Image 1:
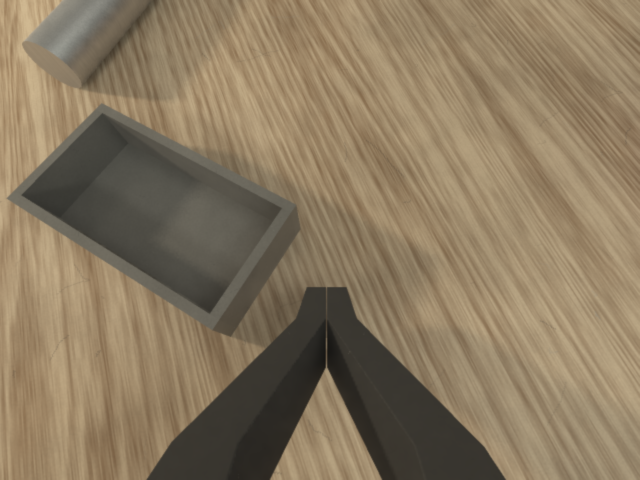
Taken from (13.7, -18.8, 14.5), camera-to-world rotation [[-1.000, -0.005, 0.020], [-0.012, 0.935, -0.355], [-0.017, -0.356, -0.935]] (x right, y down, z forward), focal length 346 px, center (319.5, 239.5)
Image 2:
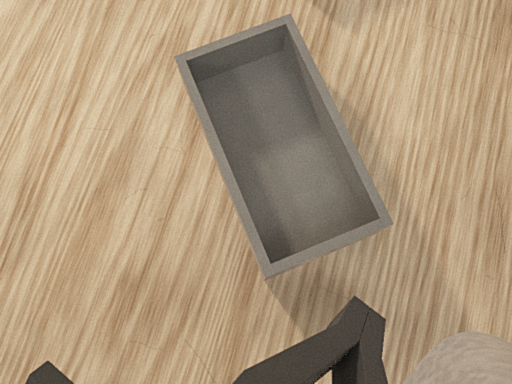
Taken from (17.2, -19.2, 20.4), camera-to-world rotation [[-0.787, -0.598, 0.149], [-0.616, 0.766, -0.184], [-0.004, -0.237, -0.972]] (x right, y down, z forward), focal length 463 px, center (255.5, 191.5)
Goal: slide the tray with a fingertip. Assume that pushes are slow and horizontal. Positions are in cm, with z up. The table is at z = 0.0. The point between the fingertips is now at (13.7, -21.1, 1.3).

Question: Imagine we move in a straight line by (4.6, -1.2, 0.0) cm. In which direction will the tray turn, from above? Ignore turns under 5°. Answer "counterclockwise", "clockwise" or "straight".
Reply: clockwise

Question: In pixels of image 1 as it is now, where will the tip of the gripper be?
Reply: (209, 277)

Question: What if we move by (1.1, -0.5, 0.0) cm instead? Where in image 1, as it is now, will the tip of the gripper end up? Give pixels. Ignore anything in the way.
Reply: (297, 296)

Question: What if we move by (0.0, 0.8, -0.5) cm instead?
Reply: (325, 330)

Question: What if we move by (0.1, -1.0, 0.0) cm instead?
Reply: (323, 283)
